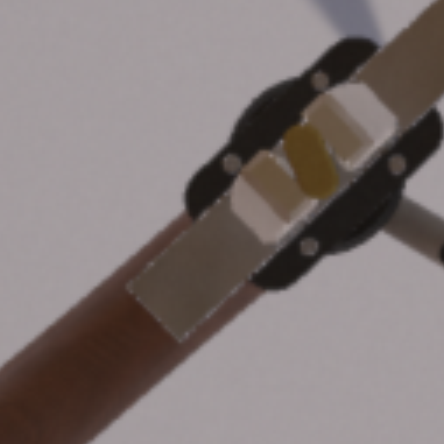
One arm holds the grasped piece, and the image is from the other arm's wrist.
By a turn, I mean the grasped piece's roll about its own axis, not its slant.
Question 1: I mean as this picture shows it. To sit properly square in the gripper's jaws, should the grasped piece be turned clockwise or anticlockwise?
anticlockwise
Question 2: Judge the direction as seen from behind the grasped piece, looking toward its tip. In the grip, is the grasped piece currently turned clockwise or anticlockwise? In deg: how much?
anticlockwise, 19°
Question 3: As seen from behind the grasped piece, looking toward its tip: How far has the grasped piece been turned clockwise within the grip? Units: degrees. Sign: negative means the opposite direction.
-19
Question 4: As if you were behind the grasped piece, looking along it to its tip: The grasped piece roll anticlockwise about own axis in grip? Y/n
yes
